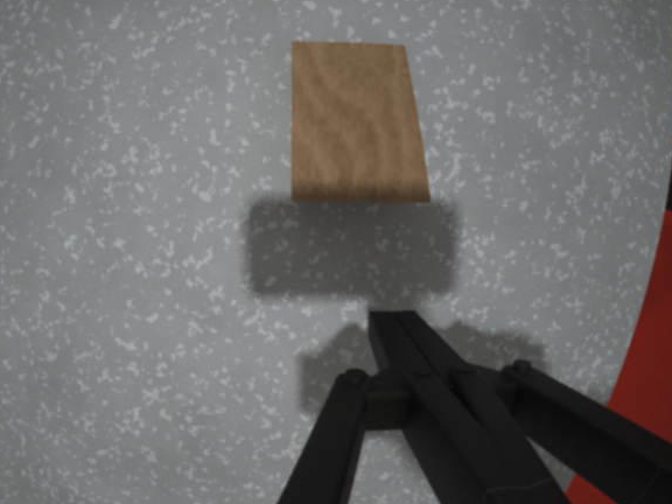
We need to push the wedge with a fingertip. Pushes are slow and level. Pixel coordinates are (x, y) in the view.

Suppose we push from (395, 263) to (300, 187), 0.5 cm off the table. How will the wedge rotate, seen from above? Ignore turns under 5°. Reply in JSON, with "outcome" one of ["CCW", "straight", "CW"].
{"outcome": "CW"}
